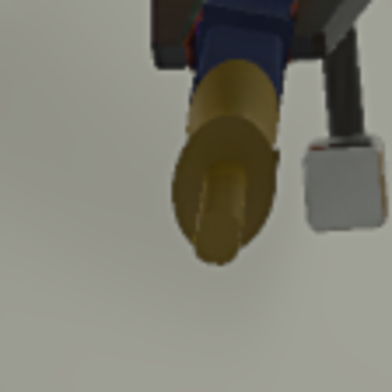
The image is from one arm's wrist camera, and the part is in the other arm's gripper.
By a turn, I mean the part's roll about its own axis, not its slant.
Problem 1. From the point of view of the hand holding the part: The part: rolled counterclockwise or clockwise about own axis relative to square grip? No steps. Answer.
Counterclockwise
